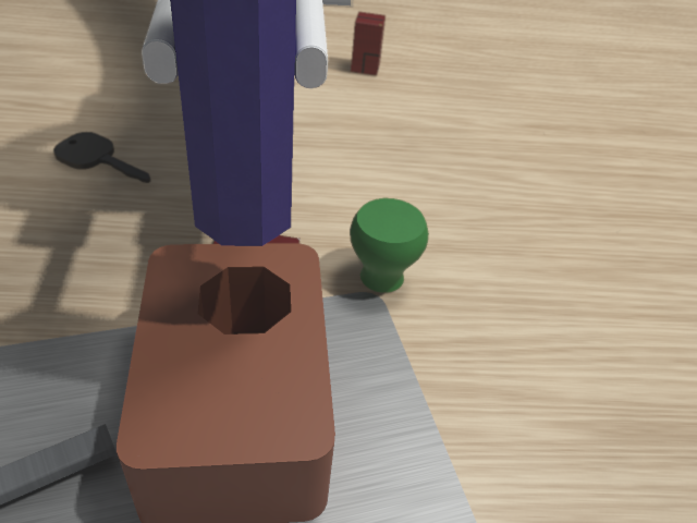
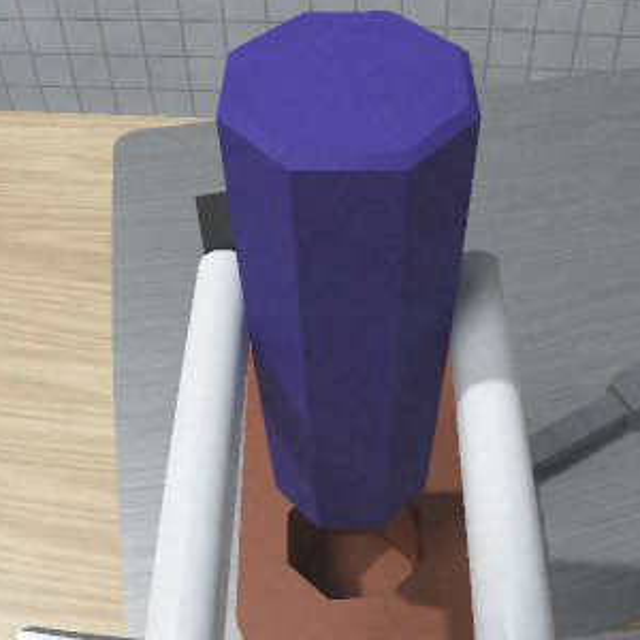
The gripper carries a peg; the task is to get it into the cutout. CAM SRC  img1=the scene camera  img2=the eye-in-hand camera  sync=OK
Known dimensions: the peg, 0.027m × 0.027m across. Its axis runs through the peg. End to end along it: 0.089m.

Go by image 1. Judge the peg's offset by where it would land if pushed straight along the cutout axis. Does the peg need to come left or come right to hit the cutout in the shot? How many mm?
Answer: Left, 0.9 mm
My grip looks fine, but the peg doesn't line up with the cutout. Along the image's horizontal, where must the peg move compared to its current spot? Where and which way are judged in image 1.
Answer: To the left of it.
